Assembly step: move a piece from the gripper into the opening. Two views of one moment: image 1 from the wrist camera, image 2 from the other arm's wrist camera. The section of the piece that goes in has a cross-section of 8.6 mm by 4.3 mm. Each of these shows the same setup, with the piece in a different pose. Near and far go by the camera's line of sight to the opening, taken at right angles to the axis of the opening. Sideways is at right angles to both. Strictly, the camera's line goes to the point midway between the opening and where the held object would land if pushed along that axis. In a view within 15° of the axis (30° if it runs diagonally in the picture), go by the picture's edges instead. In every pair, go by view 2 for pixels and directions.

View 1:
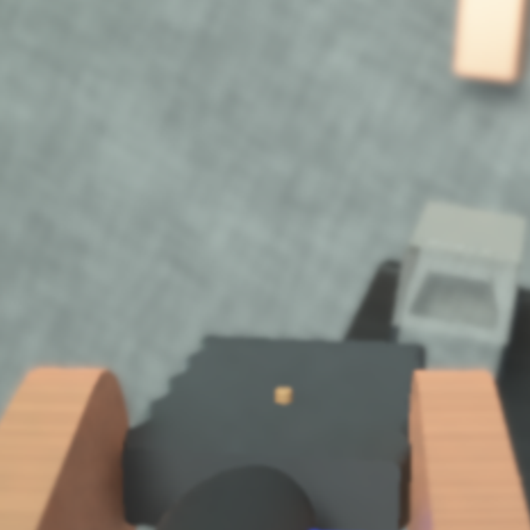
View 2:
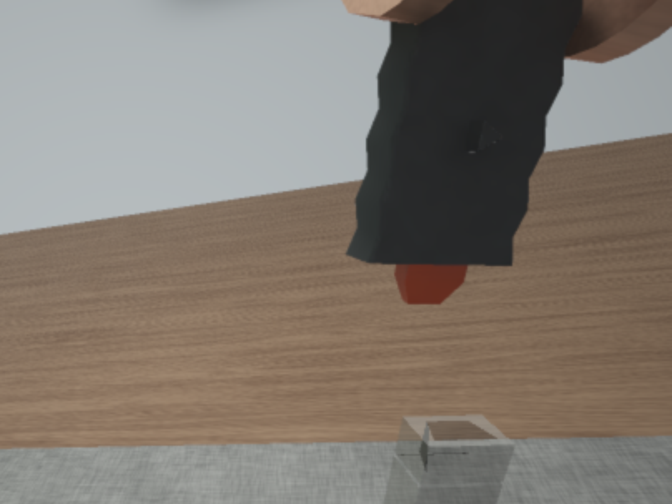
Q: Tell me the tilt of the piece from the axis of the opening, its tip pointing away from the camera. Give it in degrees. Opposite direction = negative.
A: -6

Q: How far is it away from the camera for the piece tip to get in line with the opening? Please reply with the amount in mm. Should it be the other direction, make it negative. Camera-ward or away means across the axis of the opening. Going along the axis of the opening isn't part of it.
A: 7.6

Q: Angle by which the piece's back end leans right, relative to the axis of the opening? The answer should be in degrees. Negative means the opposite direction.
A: 0

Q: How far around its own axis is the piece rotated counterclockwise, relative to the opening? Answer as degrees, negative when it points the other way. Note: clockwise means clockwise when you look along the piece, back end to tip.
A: 8
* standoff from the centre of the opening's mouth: 21.7 mm

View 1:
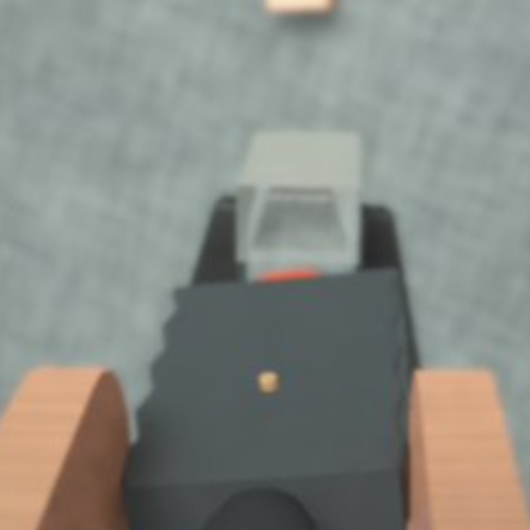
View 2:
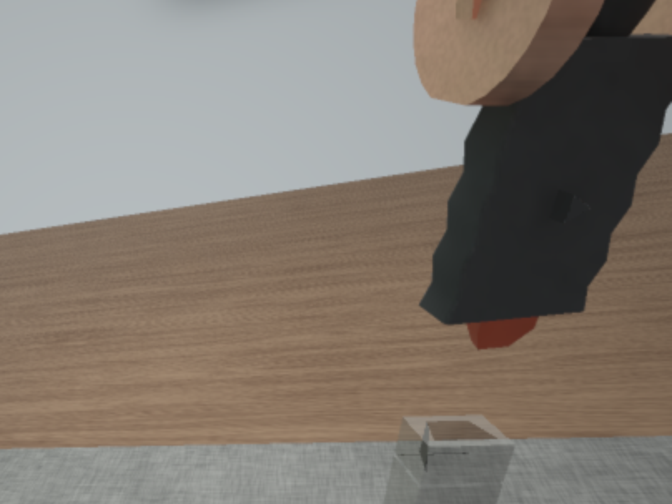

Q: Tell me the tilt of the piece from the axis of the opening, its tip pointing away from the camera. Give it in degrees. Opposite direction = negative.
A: 6

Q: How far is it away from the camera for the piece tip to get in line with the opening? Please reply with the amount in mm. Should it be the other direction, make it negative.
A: 1.1

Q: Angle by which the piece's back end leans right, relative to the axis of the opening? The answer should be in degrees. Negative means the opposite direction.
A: 3

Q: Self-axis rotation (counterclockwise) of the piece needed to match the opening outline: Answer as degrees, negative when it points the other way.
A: -7
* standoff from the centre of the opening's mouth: 15.2 mm

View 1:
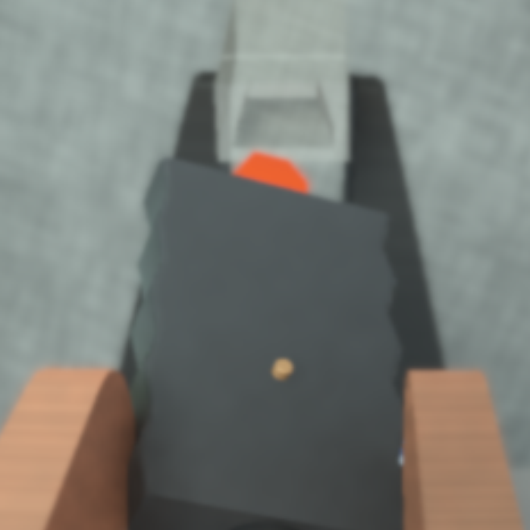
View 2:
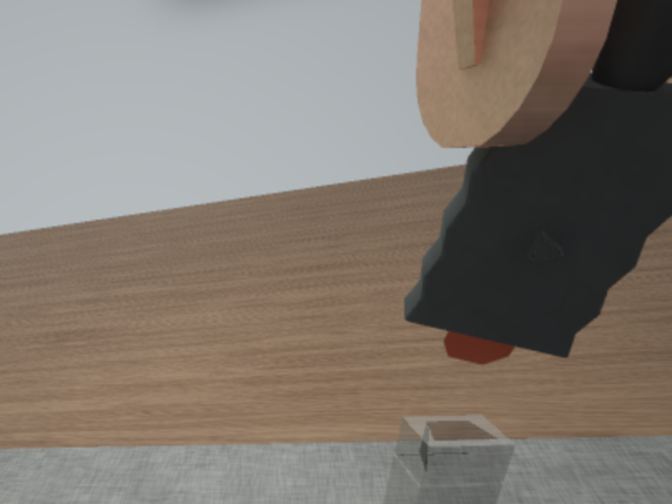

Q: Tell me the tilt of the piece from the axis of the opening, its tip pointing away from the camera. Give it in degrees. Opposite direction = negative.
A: 13

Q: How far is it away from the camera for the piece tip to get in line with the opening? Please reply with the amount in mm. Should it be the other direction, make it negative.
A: -0.5

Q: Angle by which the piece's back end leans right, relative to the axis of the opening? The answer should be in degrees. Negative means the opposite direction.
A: 12

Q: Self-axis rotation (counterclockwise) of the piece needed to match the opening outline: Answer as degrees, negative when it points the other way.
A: 22
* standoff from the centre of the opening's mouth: 12.1 mm

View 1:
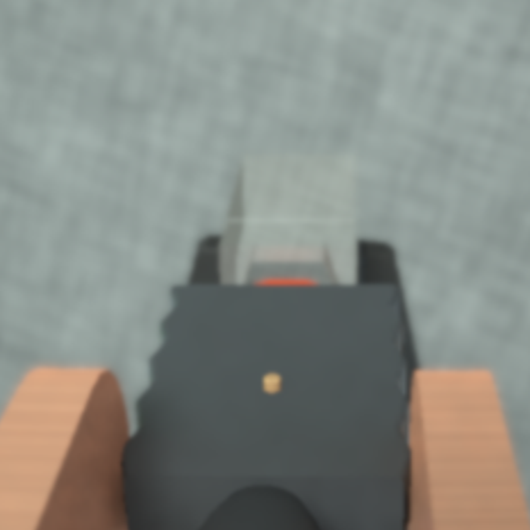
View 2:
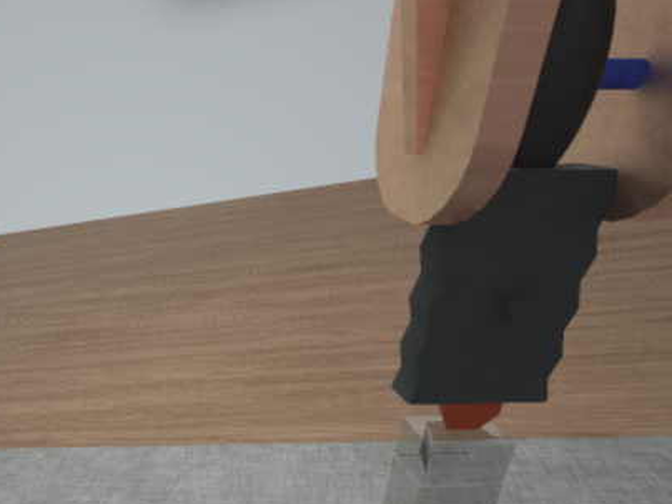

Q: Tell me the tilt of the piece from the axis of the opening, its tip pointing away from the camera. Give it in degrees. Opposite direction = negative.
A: 0

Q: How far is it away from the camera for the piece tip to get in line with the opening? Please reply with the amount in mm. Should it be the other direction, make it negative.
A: 0.0

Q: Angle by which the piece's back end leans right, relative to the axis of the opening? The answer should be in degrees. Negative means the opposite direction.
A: 0

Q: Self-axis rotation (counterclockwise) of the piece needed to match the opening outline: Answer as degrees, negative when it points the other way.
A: 0
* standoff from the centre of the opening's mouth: 0.8 mm
